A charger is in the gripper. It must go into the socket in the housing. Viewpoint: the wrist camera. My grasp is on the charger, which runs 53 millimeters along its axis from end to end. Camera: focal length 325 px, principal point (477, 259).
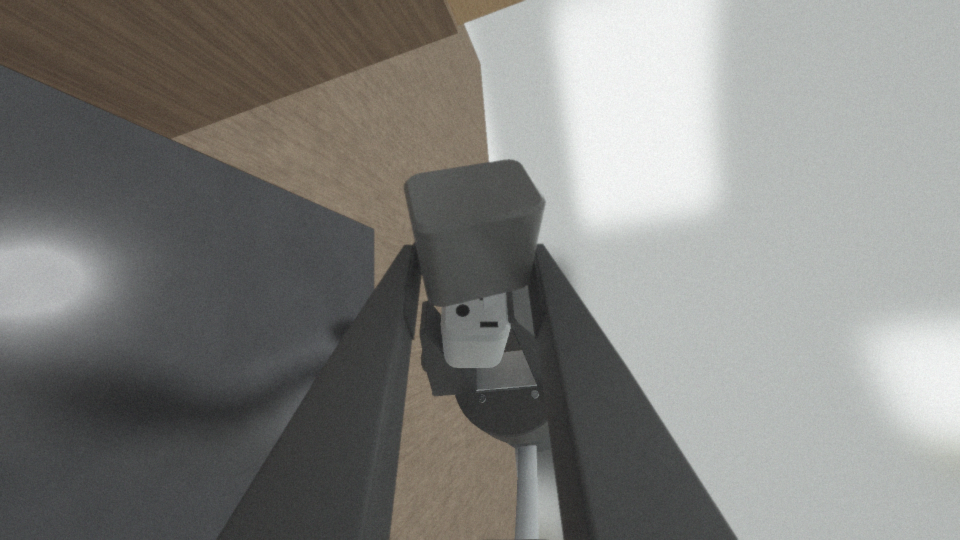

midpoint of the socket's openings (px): (476, 310)
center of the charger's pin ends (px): (474, 296)
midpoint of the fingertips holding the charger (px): (473, 257)
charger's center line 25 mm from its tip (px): (473, 256)
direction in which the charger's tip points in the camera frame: [0.00, 0.63, 0.77]
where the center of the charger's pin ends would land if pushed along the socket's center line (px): (473, 308)
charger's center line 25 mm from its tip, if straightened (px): (476, 259)
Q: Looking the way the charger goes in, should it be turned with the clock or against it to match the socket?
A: With it
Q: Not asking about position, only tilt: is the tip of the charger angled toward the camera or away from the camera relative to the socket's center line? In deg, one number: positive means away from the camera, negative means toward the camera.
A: -2.9
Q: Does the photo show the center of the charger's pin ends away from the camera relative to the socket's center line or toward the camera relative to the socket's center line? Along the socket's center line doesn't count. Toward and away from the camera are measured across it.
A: away
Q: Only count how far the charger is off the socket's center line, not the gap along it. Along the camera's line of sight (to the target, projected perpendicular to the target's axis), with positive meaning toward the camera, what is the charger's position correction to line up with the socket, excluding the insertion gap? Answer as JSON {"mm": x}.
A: {"mm": 1}
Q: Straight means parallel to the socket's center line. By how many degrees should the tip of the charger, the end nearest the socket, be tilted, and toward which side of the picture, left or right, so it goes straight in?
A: 2.4° to the left
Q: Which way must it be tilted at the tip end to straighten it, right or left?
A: left
